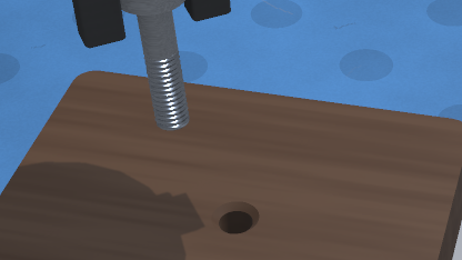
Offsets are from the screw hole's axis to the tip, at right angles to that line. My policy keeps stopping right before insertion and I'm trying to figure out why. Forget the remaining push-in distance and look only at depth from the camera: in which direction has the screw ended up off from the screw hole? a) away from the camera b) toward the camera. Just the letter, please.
a

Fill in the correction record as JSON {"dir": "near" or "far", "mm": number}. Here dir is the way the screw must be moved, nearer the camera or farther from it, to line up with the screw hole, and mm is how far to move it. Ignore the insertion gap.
{"dir": "near", "mm": 8.1}

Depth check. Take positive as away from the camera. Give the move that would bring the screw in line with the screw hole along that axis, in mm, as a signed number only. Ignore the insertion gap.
-8.1

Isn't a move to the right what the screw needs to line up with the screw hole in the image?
Yes

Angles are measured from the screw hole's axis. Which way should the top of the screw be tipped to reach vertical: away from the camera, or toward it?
toward

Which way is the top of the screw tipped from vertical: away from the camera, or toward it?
away

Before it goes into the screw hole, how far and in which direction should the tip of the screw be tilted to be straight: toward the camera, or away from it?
4° away from the camera
